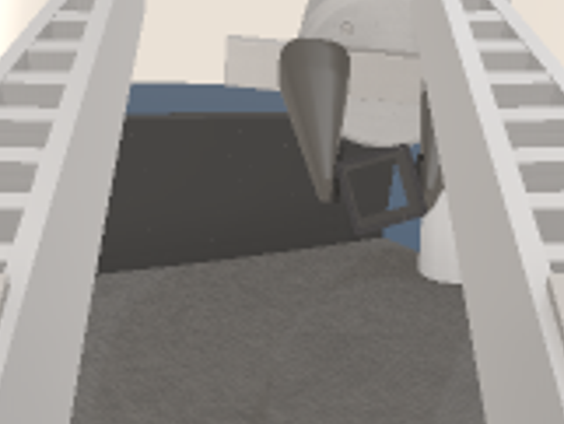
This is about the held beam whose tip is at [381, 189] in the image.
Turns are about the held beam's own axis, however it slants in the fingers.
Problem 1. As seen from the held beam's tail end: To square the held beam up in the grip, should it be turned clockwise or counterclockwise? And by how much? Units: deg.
Counterclockwise, 22°
